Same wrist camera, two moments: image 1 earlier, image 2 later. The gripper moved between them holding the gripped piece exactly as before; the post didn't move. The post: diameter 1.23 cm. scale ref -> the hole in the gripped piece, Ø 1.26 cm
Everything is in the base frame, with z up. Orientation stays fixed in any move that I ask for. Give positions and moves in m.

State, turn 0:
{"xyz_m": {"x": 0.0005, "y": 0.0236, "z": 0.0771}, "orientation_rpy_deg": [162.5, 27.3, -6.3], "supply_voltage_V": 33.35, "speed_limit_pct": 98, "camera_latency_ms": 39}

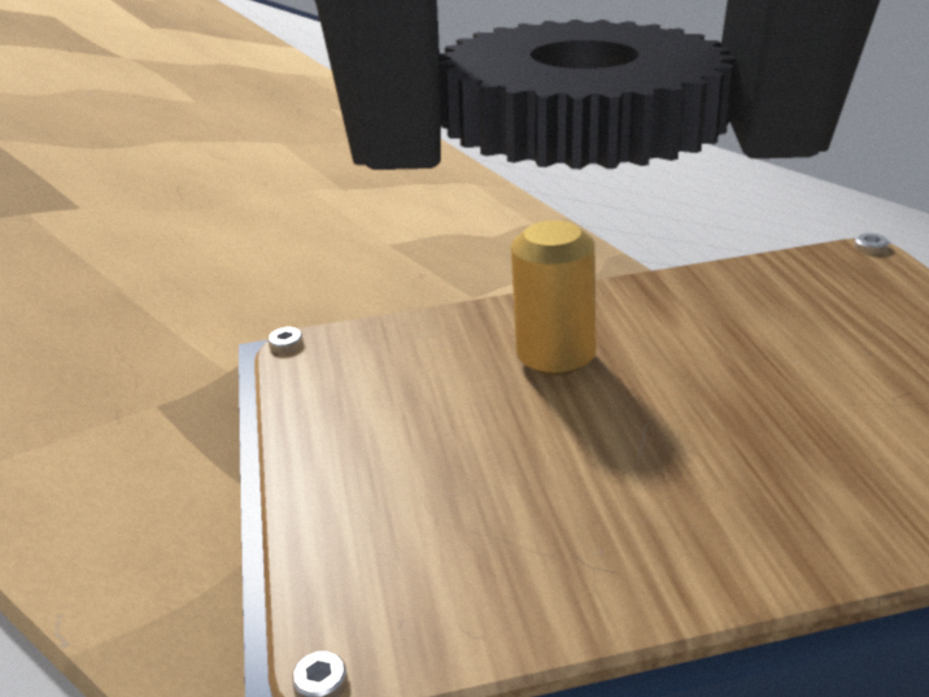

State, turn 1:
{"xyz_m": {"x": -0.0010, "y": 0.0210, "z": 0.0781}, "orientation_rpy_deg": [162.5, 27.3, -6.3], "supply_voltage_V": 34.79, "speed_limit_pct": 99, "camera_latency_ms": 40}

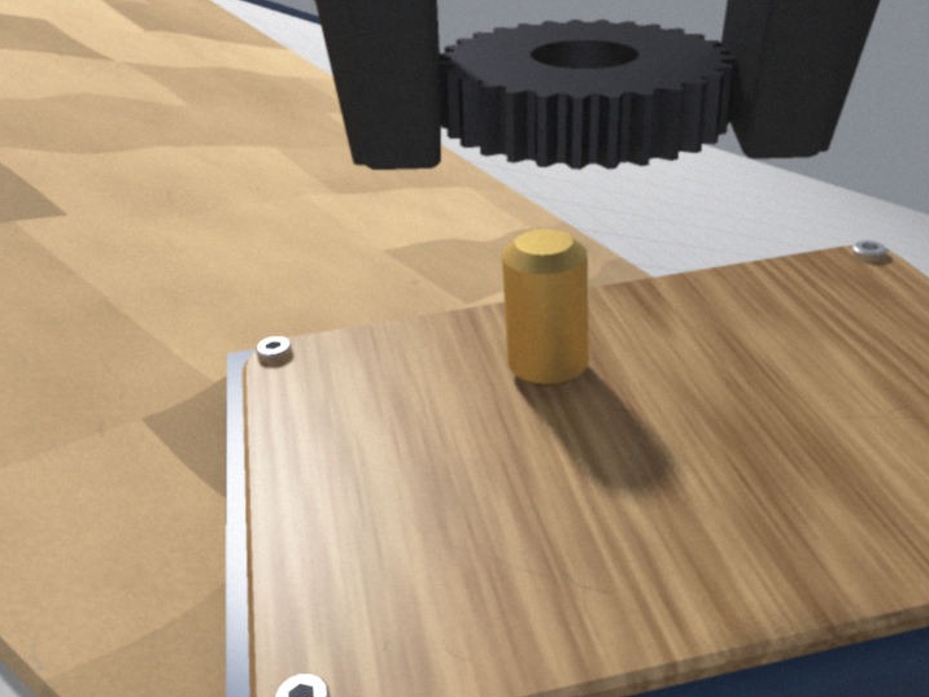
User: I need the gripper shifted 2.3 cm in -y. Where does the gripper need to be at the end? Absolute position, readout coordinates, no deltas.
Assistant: {"x": -0.0010, "y": -0.0020, "z": 0.0781}
